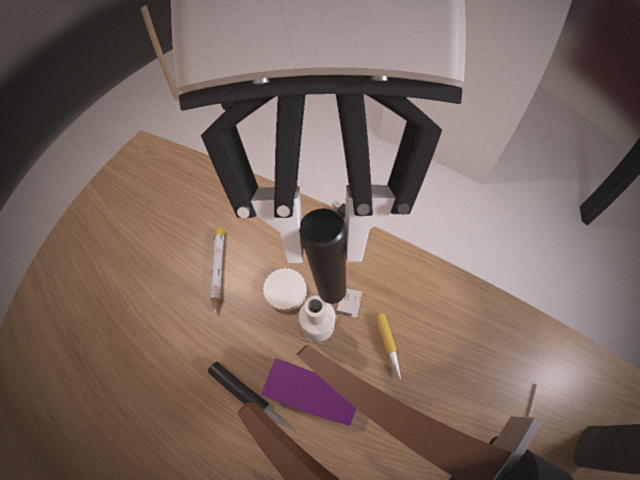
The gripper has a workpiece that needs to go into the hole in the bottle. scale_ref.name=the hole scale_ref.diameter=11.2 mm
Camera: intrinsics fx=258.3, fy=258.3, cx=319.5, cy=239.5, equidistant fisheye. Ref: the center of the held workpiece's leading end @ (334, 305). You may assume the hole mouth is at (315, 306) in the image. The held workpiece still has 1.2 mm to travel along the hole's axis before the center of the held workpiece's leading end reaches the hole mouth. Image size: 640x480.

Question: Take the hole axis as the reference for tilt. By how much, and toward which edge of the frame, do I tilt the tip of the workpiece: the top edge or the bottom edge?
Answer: 2° toward the top edge

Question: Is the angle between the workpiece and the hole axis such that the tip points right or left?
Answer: right

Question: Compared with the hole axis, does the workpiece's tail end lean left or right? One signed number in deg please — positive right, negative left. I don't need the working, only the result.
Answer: -4

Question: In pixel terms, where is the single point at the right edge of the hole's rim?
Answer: (322, 306)

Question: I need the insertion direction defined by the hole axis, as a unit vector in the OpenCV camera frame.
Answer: [0.02, 0.49, 0.87]

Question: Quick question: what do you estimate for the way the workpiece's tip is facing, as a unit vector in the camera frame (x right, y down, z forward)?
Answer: [0.10, 0.51, 0.85]

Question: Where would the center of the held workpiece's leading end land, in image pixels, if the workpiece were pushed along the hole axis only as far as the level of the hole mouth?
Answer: (334, 305)

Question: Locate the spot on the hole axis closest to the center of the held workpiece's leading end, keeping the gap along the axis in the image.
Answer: (315, 305)
